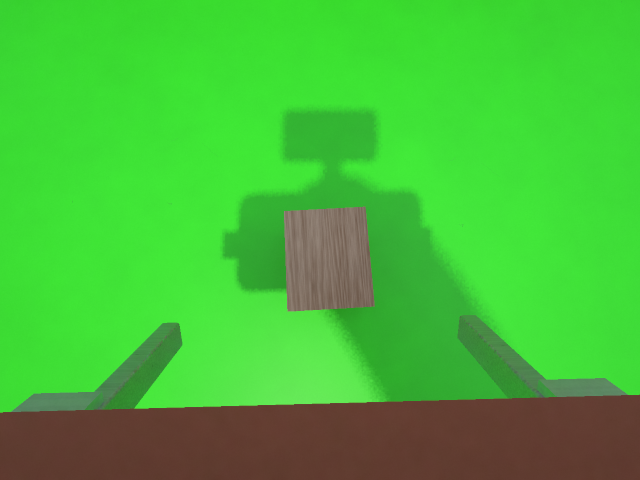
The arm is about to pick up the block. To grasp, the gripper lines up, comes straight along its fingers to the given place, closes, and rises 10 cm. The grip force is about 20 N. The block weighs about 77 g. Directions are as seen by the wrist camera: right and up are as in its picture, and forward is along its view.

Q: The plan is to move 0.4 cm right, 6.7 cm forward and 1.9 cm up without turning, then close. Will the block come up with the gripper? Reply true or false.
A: true

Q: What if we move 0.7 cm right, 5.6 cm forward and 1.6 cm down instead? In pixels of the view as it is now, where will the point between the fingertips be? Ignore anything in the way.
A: [331, 327]

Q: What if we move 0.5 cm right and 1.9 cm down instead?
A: [332, 379]

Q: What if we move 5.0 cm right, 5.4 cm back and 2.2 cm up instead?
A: [575, 307]

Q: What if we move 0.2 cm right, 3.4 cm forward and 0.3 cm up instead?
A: [324, 303]

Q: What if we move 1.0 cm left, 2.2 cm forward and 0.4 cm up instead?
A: [299, 307]

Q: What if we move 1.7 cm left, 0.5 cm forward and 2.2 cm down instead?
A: [277, 379]

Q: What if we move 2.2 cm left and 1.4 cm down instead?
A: [263, 366]

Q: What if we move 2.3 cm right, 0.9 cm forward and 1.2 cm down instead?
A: [375, 351]
